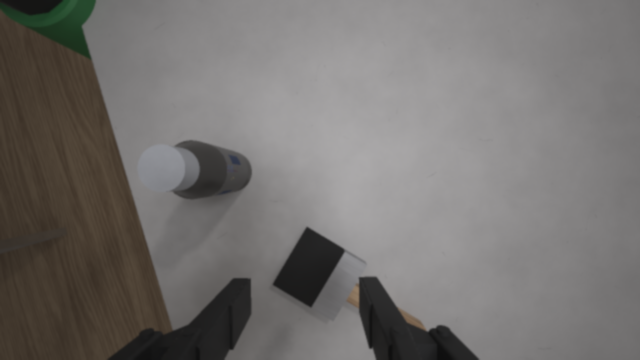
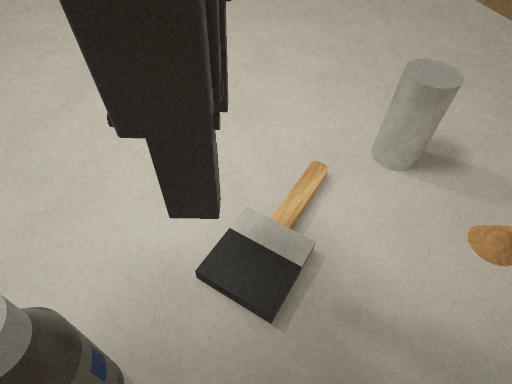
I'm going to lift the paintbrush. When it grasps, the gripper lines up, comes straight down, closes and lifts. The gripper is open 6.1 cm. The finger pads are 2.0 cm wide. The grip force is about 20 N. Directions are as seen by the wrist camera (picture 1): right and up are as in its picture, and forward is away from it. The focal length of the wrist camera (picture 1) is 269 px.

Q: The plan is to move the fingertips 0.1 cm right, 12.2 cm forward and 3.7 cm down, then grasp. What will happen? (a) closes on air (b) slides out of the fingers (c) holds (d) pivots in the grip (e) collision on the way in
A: e

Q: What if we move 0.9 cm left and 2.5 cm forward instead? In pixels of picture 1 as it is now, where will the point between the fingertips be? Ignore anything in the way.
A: [293, 279]

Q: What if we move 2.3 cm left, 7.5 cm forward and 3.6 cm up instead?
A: [282, 214]
